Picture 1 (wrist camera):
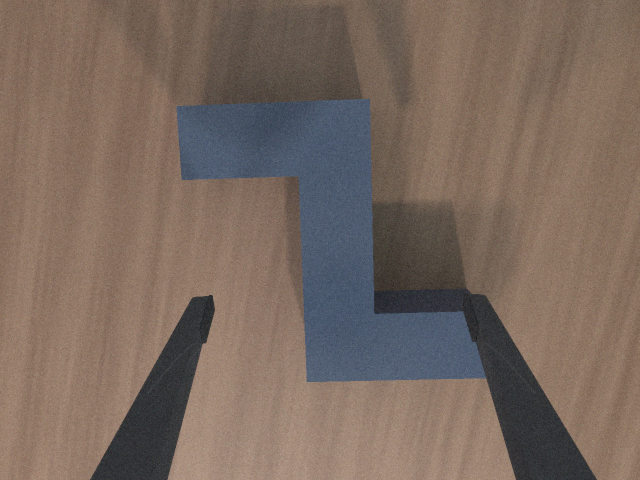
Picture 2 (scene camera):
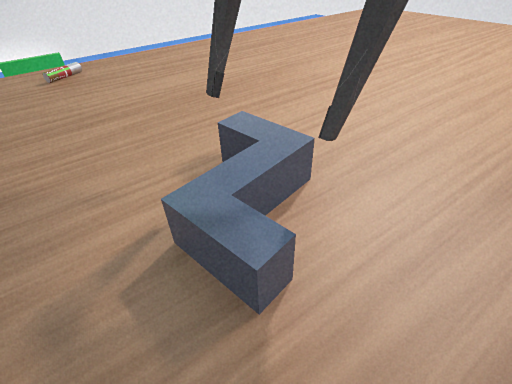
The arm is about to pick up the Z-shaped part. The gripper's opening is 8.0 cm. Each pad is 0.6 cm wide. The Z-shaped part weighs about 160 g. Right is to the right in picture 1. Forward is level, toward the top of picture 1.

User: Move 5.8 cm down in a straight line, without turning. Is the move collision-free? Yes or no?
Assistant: No
